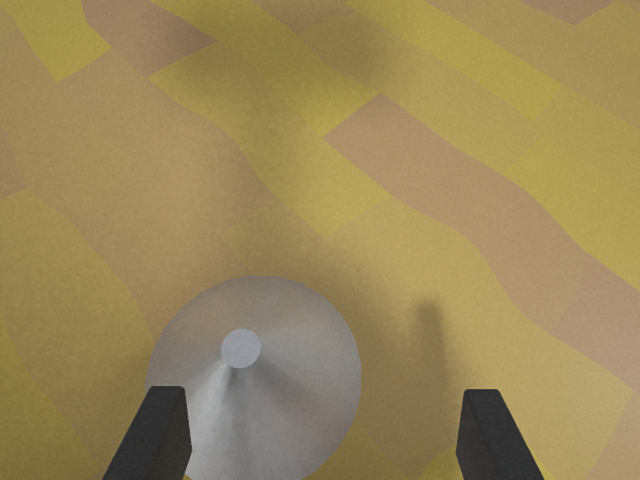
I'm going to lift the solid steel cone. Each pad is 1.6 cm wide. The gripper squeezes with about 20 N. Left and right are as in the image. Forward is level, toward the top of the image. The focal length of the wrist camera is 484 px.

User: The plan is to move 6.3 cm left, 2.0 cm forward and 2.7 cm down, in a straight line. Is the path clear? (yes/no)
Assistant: no

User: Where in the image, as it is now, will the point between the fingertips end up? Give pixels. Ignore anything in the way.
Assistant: [106, 363]

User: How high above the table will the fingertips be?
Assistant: 0.3 cm

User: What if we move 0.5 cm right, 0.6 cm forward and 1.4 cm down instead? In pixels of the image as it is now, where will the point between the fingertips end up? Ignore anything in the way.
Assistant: [342, 402]

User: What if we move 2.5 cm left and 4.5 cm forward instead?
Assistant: [227, 245]
